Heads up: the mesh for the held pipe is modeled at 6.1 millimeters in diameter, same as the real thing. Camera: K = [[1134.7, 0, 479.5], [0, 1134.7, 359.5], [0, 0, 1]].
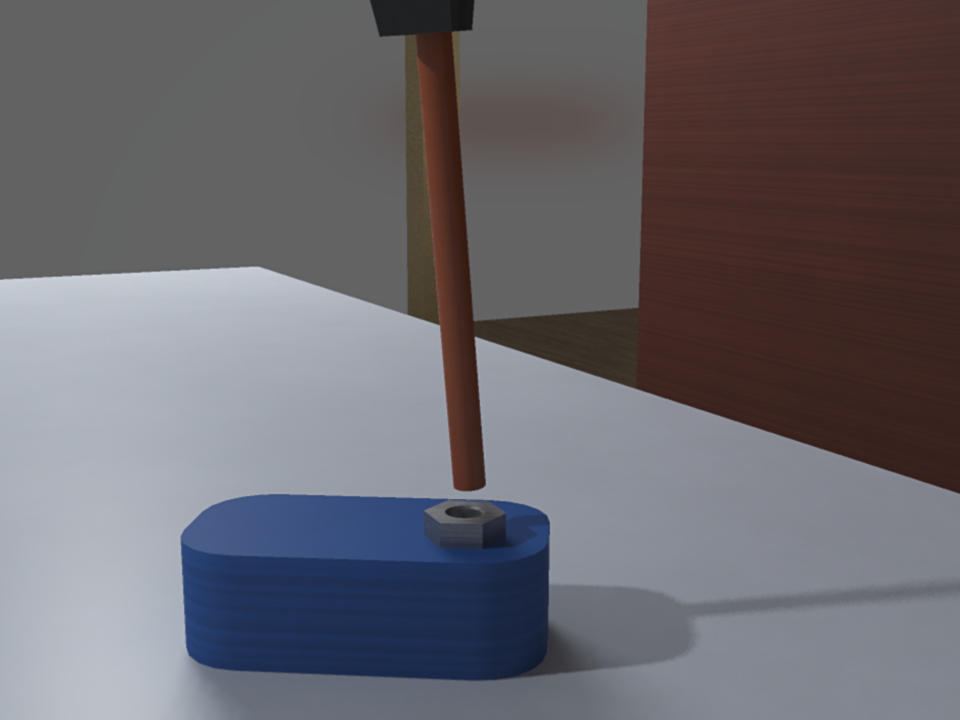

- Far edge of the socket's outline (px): (464, 506)
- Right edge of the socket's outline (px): (482, 511)
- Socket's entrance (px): (464, 511)
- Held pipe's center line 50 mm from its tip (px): (448, 214)
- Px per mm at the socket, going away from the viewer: 1.8
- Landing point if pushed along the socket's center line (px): (469, 502)
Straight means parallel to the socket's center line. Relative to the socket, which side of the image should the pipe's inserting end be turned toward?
Left
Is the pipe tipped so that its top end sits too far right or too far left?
left
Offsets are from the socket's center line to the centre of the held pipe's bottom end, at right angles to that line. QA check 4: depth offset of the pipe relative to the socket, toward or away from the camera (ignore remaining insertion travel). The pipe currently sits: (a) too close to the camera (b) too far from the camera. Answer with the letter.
b
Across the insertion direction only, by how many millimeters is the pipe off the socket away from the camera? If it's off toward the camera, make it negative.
+5.5 mm
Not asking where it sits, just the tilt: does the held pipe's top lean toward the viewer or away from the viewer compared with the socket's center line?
Toward
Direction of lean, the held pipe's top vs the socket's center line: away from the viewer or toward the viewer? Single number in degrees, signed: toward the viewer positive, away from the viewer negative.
5
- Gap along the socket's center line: 3.3 mm
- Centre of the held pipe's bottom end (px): (469, 485)
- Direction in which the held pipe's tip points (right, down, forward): [0.07, 0.96, 0.27]
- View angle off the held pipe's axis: 68°
